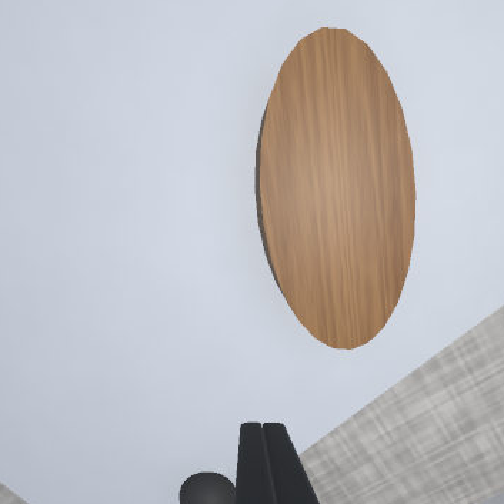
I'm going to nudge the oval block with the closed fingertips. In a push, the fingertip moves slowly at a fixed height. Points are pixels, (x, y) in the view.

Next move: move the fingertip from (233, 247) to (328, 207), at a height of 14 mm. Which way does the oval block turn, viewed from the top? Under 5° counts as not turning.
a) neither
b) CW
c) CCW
a
